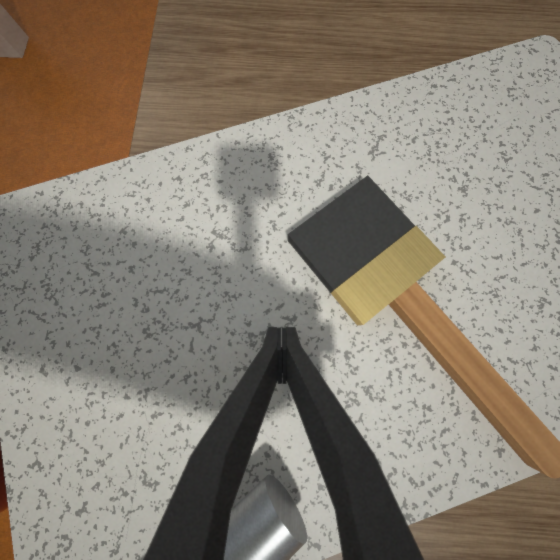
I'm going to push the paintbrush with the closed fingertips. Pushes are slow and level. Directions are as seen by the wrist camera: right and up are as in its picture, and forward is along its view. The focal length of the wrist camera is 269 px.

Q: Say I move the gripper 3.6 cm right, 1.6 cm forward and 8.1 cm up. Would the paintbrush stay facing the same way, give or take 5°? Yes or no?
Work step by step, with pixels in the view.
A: The push goes from [281, 343] to [336, 213].
In the view, it goes mostly up.
The center of mass is at [398, 289].
The push's line passes left of the center of mass.
Pushing up, left of the center of mass, turns it clockwise.
Answer: No
